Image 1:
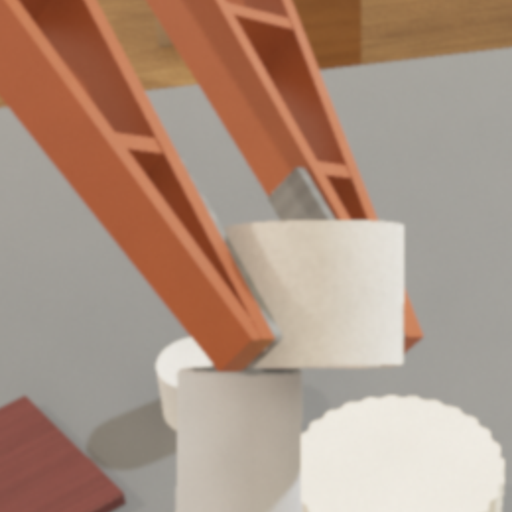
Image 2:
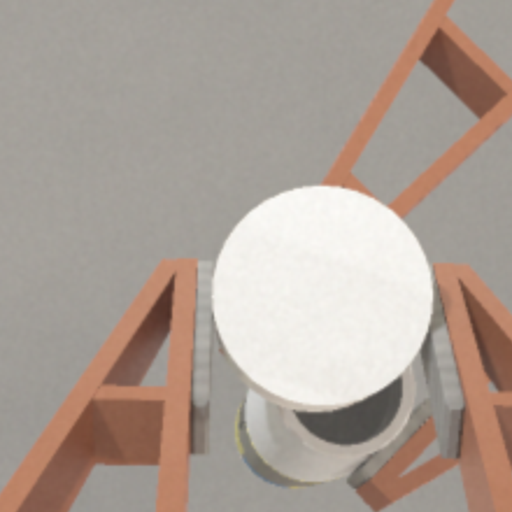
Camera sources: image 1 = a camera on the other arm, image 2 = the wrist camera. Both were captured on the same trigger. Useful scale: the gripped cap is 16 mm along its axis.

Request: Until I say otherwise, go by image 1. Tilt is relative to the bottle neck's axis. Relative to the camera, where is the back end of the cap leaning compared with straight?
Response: Away from the camera
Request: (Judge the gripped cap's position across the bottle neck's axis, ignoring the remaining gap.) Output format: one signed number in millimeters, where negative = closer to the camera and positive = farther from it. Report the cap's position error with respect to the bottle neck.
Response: -2
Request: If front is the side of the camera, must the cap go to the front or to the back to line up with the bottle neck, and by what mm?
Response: To the back, 2 mm.
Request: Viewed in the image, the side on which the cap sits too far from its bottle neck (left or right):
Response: Right
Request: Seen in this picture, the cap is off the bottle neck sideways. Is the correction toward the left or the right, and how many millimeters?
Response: Toward the left, 8 mm
